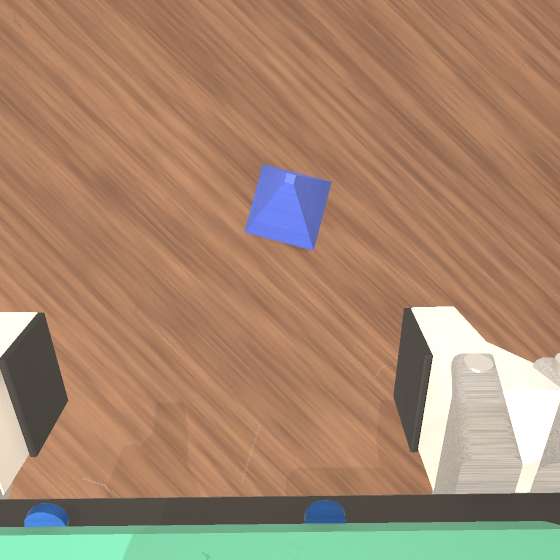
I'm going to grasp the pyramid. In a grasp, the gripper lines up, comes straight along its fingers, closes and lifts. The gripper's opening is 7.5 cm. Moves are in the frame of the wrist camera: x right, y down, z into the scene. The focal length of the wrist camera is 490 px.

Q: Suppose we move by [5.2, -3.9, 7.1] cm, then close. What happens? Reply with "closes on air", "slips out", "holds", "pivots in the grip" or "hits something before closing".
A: hits something before closing
